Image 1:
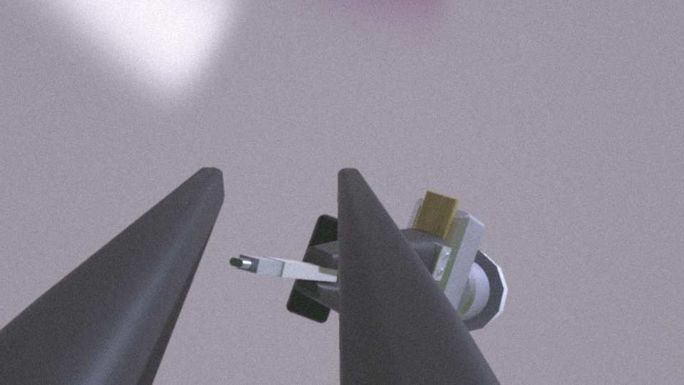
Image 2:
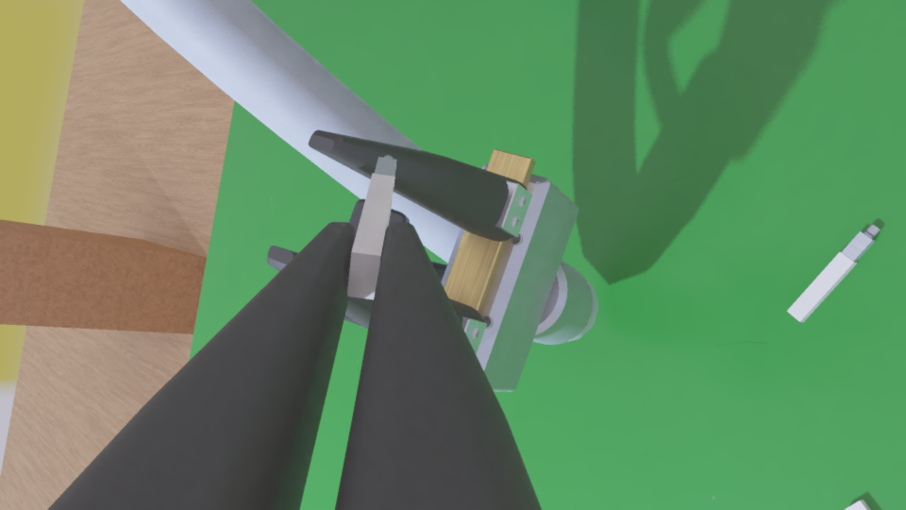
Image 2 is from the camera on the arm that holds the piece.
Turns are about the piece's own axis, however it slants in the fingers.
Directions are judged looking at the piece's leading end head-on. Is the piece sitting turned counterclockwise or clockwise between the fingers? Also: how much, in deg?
8° counterclockwise
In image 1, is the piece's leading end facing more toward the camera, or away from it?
toward
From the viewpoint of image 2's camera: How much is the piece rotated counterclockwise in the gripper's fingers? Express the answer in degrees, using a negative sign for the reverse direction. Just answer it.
-8
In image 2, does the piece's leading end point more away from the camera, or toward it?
away
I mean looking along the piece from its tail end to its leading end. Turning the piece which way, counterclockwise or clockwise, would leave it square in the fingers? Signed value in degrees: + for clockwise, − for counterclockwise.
-8
